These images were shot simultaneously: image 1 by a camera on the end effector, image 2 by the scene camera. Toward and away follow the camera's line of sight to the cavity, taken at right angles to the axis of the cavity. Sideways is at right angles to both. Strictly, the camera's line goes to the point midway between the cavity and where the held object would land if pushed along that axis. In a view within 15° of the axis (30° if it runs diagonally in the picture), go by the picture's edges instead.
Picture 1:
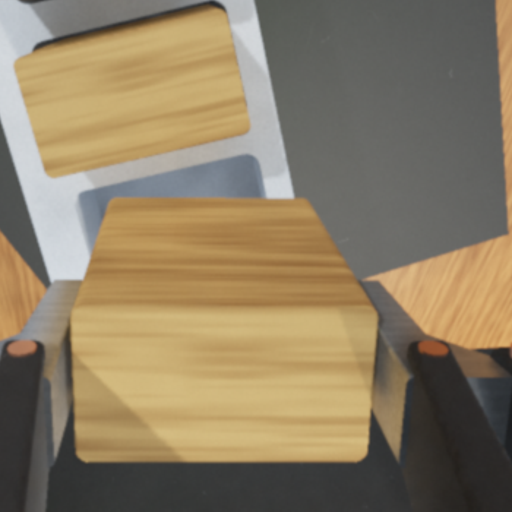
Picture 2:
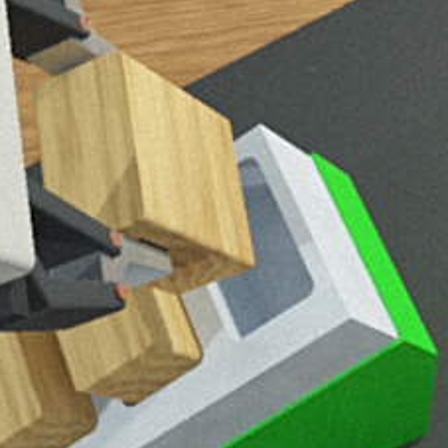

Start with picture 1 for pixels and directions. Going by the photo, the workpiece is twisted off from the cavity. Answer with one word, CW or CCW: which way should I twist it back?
CCW
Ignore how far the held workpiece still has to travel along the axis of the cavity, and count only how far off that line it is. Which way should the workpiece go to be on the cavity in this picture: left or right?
left
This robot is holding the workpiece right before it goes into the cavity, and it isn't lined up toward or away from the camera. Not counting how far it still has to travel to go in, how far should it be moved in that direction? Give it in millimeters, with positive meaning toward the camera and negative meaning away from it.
-0.7 mm
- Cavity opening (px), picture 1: (177, 226)
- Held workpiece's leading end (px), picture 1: (208, 253)
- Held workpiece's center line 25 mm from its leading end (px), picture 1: (213, 293)
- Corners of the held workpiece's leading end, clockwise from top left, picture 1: (108, 197), (310, 197), (304, 306), (110, 306)
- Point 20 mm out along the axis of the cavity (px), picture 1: (176, 251)
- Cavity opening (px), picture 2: (243, 246)
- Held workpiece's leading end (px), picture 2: (200, 206)
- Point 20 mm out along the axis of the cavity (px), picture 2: (213, 232)
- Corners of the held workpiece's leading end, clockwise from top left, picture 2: (147, 148), (228, 116), (256, 267), (171, 297)
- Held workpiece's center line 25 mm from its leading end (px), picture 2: (158, 185)
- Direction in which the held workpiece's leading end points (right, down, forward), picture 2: [0.40, 0.26, 0.88]
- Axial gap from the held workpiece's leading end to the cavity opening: 24.2 mm
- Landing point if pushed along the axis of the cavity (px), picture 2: (236, 224)
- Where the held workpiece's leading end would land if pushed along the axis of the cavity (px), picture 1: (205, 223)
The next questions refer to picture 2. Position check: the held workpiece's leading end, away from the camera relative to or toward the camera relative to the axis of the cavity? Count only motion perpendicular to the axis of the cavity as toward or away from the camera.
Away
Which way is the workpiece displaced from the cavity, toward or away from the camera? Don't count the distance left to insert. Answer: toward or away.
away
